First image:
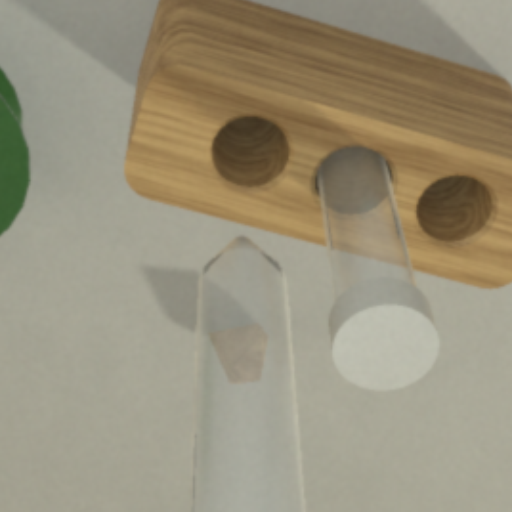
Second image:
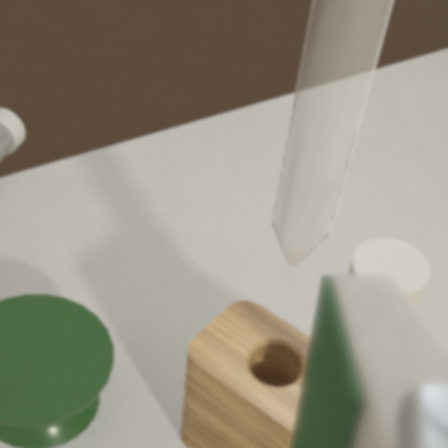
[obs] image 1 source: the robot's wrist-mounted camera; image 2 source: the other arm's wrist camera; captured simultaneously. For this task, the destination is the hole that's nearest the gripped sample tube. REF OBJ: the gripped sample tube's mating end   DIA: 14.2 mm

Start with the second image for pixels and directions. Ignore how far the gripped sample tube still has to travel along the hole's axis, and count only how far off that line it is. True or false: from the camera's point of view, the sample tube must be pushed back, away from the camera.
False

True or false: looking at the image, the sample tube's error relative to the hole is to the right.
False
